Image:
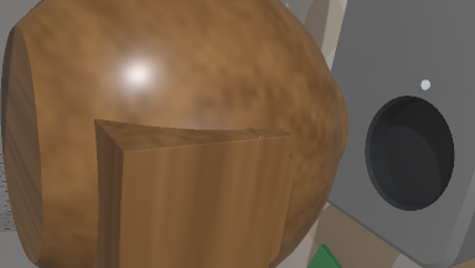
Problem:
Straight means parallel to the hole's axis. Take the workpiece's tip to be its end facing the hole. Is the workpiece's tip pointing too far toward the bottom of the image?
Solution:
No
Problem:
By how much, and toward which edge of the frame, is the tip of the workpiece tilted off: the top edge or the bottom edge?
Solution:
3° toward the top edge
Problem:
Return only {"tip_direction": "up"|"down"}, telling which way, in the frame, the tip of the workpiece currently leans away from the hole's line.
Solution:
{"tip_direction": "up"}
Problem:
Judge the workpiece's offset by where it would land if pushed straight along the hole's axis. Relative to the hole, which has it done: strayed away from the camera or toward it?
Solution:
away
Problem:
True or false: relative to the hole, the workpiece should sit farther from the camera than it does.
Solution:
False
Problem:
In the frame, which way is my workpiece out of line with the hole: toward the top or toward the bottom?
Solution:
top
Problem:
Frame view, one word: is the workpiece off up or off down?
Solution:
up
